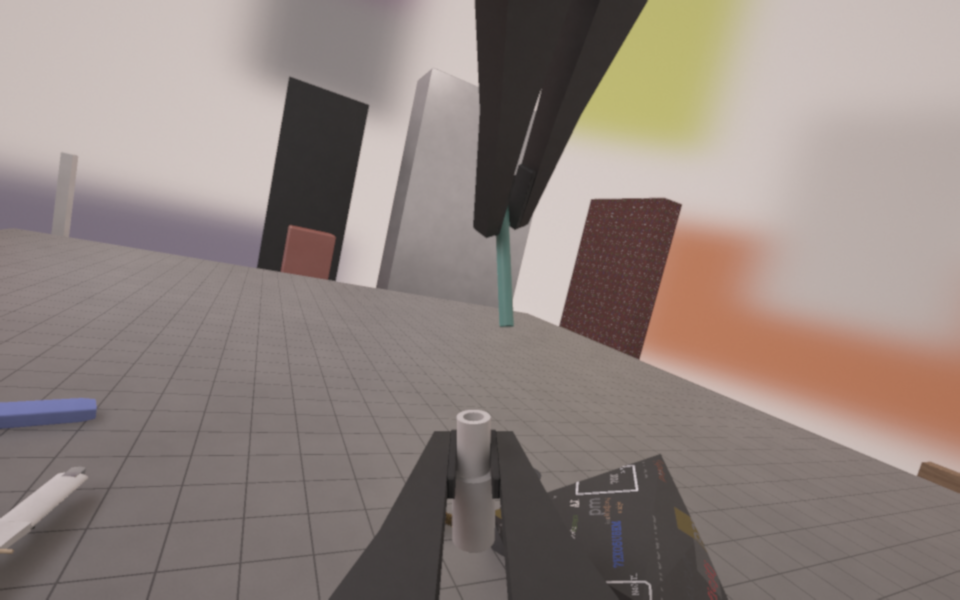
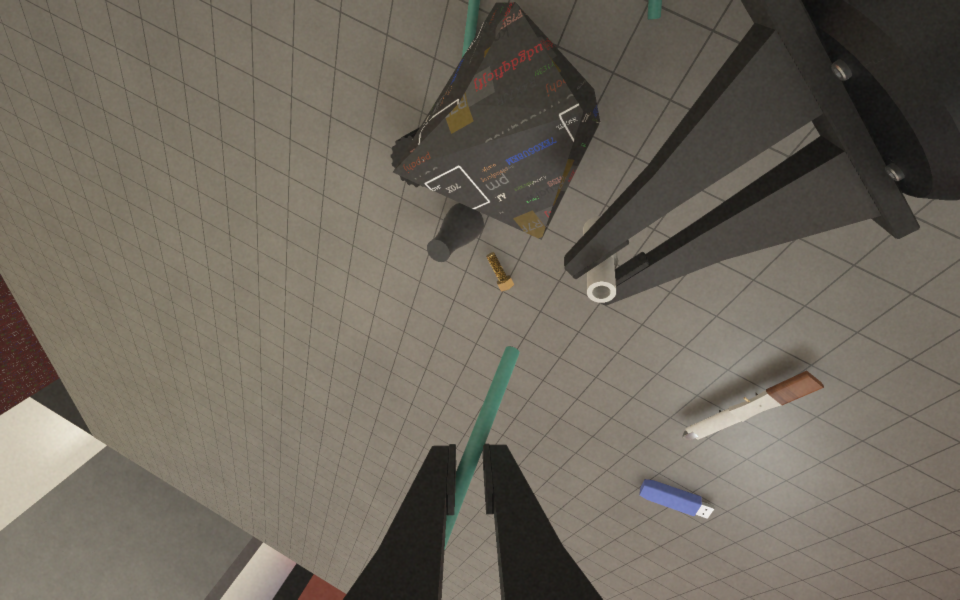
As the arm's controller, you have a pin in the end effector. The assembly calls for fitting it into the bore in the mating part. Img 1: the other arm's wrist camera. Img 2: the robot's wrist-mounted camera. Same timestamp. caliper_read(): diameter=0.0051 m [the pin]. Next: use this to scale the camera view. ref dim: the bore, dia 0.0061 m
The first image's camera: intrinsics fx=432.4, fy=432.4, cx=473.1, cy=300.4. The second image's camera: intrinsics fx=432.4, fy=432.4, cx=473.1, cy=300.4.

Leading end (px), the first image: [506, 326]
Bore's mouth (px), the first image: [473, 416]
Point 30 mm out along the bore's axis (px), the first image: [473, 313]
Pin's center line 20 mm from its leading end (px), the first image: [504, 270]
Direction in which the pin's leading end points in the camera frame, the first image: [0.03, 0.98, -0.18]
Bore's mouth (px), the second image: [601, 292]
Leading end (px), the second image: [512, 349]
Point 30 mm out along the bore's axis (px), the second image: [603, 360]
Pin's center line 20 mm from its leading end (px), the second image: [491, 403]
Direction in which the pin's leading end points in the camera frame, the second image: [0.38, -0.81, 0.46]
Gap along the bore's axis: 20.0 mm
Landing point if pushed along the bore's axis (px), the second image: [519, 308]
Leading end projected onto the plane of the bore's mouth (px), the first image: [506, 383]

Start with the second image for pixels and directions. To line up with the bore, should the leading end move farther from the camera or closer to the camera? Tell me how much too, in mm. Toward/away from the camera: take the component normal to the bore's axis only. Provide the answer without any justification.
10.3 mm closer

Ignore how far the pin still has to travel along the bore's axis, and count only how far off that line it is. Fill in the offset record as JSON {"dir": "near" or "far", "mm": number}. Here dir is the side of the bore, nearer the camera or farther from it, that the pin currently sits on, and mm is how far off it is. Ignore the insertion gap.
{"dir": "far", "mm": 10.3}

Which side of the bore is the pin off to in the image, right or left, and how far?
Left, 28.1 mm

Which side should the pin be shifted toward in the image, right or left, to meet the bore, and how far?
Right, 28.1 mm

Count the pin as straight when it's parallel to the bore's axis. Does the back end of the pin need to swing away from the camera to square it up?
No

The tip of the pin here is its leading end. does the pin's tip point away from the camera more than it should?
no

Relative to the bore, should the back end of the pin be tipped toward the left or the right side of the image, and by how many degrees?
Toward the right side, 13 degrees

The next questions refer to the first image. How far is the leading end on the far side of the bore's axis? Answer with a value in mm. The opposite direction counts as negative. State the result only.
28.2

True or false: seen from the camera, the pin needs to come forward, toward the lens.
True
